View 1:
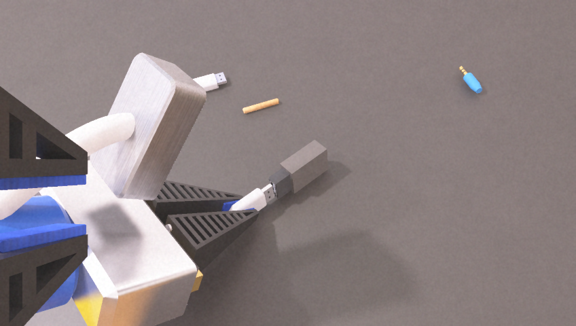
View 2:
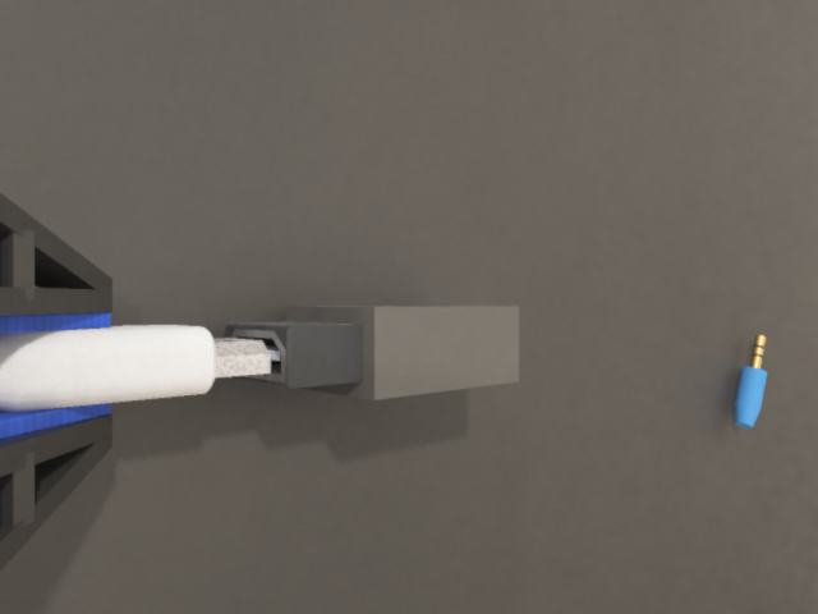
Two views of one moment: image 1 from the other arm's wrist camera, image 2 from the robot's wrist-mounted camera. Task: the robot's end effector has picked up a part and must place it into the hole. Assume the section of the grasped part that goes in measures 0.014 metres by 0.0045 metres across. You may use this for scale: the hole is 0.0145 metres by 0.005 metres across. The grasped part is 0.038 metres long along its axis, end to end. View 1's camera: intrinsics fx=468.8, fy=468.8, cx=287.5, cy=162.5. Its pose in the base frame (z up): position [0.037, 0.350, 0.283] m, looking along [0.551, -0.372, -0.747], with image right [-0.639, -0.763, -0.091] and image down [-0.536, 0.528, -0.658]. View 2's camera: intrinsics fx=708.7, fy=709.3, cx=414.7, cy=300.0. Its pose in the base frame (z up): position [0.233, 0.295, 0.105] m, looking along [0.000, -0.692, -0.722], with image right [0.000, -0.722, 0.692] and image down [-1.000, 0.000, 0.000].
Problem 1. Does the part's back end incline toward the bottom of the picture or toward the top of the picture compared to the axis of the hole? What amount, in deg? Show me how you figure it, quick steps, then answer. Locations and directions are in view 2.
Tip at (245, 354)
30 mm back along its center line: (20, 367)
If it were straight, that would be at (20, 367)
The difference has a component of 0.1 px toward the bottom of the picture
At about 8.48 px/mm, that's 0.1 / 8.48 = 0.0 mm
Its back end leans asin(0.0 / 30) = 0° that way
Answer: 0 degrees

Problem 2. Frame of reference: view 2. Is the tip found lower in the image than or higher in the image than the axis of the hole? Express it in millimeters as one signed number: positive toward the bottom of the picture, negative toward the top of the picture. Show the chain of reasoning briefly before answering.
Tip at (245, 354), hole at (254, 354)
Gap along the axis ≈ 1.5 mm
Pushed straight in, it lands at (254, 353)
Its miss has a component of 0.2 px toward the top of the picture
Scale that way ≈ 6.73 px/mm
Offset = 0.2 / 6.73 = 0.0 mm
Answer: 0.0

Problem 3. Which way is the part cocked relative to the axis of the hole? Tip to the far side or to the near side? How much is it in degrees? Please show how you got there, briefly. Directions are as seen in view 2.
If it were straight, the part would be seen about 60° from end-on
It's seen about 60° from end-on
Its back end leans 60 - 60 = 0°
Answer: 0 degrees
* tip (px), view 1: (271, 189)
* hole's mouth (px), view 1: (273, 188)
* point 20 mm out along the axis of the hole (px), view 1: (251, 203)
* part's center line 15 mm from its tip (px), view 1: (255, 201)
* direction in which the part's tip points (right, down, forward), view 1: [0.76, -0.53, 0.37]
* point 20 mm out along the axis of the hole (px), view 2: (118, 362)
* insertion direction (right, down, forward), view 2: [0.72, 0.00, 0.69]
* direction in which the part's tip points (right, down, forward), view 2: [0.72, 0.00, 0.69]
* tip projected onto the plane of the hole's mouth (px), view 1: (273, 188)
